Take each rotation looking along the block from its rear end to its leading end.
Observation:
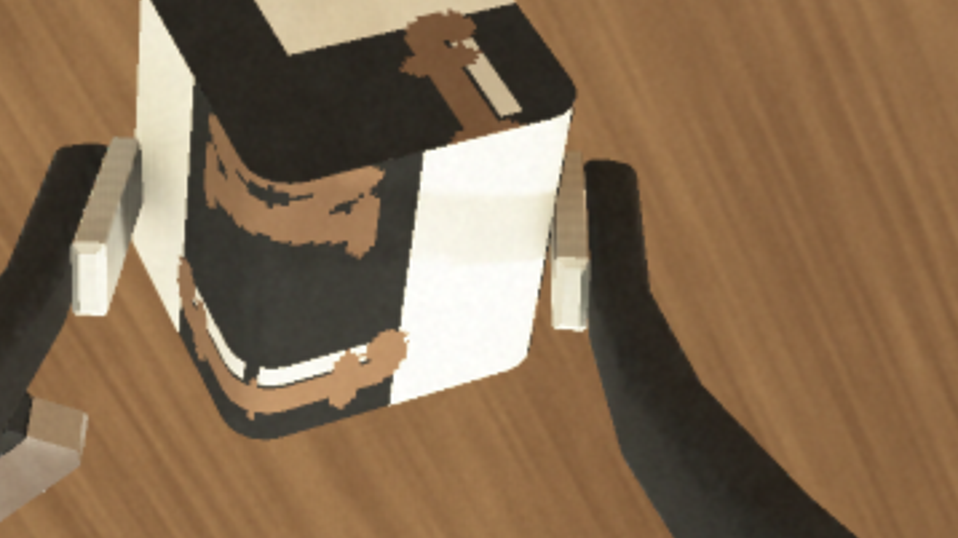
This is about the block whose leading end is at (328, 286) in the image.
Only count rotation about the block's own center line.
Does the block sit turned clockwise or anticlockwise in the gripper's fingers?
anticlockwise
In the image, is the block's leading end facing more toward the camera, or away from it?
away
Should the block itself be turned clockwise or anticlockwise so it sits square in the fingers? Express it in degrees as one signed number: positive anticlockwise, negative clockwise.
-27
